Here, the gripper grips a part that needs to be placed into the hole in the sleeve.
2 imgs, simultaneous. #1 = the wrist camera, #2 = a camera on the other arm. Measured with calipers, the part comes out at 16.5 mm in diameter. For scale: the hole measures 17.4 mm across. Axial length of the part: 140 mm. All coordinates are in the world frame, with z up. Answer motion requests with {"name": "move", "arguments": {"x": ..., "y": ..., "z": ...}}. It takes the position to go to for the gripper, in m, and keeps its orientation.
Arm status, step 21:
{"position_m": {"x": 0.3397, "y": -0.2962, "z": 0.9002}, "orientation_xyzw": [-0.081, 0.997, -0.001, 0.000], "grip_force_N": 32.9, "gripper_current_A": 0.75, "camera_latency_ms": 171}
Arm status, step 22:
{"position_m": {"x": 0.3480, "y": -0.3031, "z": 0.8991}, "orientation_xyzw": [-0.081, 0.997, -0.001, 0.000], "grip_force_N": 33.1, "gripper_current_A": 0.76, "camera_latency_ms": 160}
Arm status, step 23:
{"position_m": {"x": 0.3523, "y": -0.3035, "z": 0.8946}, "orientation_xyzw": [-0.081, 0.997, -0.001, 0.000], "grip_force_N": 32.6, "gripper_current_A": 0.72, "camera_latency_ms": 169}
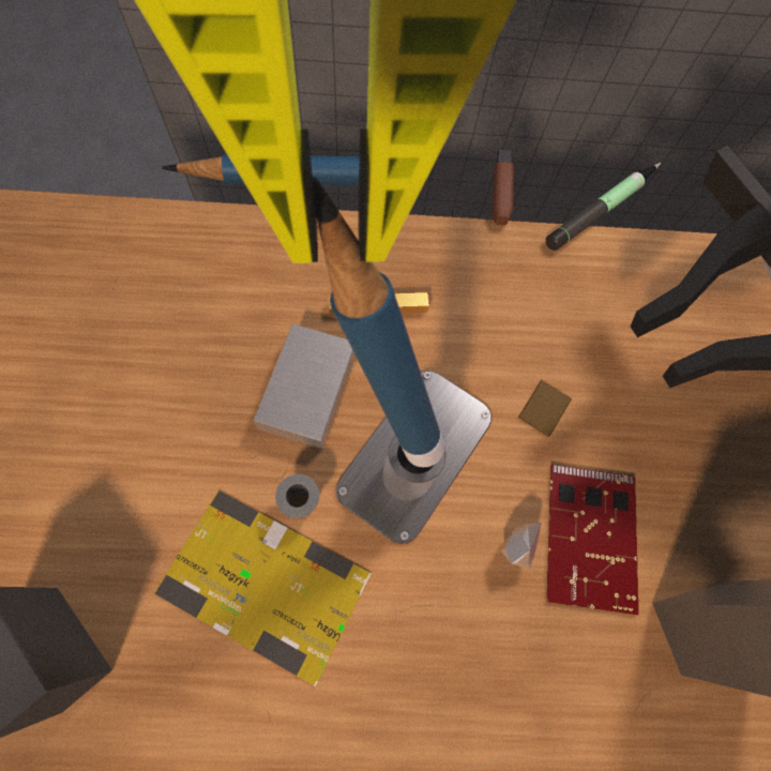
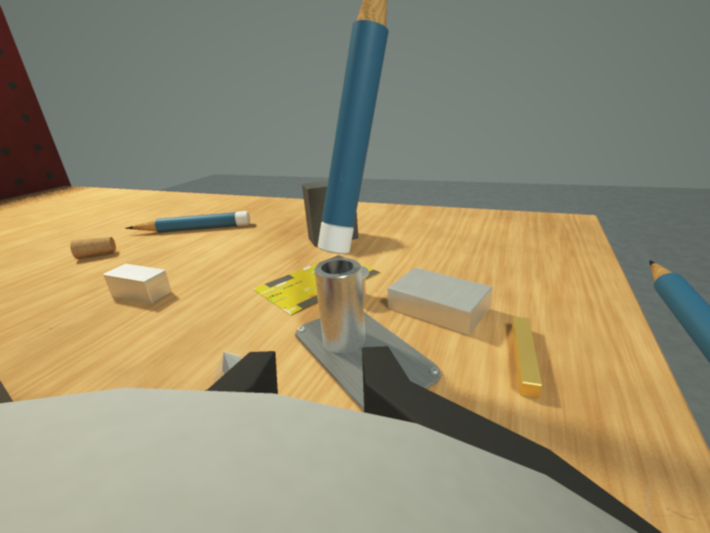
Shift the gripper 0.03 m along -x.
{"name": "move", "arguments": {"x": 0.3223, "y": -0.3035, "z": 0.8946}}
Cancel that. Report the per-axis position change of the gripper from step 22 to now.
{"x": 0.0043, "y": -0.0004, "z": -0.0045}
